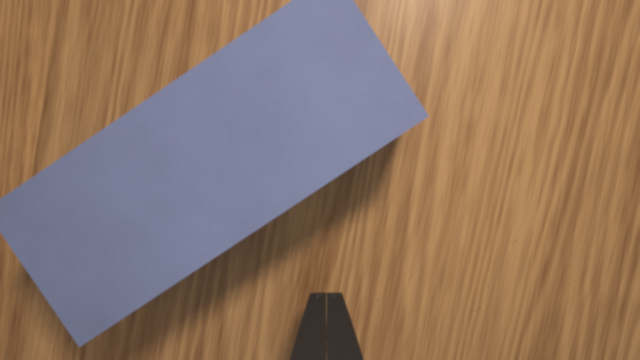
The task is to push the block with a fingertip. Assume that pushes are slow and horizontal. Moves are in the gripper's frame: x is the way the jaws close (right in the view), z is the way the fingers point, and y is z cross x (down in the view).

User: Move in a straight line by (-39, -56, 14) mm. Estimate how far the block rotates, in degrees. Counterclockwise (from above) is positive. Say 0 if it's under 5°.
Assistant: 0

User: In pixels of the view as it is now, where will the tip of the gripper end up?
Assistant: (227, 165)

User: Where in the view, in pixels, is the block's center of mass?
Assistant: (220, 163)

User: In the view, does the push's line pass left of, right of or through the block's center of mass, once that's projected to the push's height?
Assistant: Through it

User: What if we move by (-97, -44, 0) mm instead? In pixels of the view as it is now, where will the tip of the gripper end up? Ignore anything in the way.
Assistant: (69, 206)
